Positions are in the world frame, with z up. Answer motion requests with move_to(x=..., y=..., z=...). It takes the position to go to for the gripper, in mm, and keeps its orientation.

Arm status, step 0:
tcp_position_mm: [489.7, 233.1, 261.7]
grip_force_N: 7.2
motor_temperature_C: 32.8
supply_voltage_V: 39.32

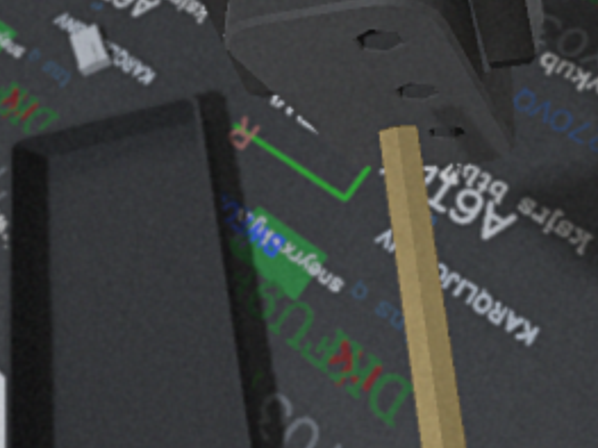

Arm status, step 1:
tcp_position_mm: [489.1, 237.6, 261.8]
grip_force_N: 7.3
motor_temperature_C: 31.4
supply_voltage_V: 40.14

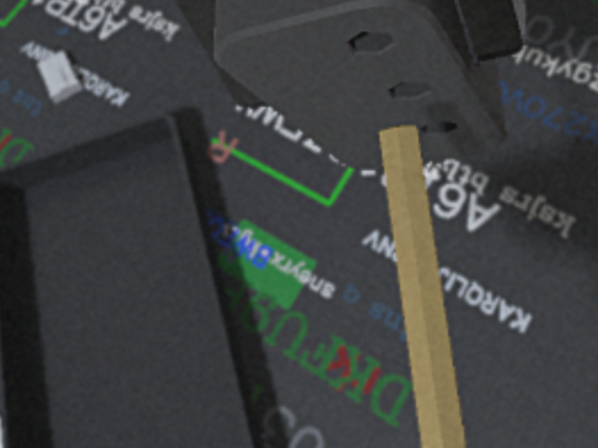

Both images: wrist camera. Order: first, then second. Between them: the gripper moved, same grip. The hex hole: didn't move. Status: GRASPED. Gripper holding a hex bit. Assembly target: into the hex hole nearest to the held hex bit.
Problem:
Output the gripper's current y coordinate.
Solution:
237.6
